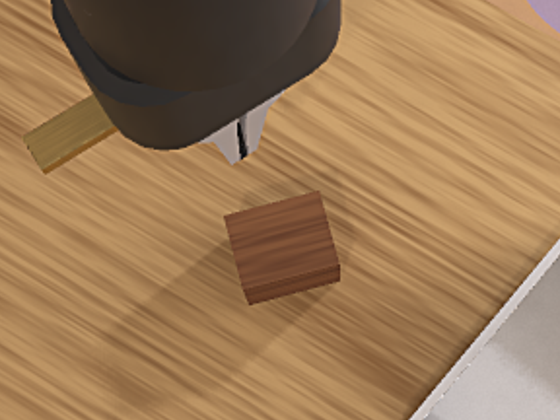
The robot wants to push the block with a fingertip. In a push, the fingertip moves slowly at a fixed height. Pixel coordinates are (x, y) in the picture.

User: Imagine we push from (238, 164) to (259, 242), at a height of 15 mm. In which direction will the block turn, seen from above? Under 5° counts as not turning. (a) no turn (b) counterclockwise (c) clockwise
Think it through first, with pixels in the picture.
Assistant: In the picture, it goes mostly down.
The center of mass is at (283, 249).
The push's line passes left of the center of mass.
Pushing down, left of the center of mass, turns it counterclockwise.
Answer: b
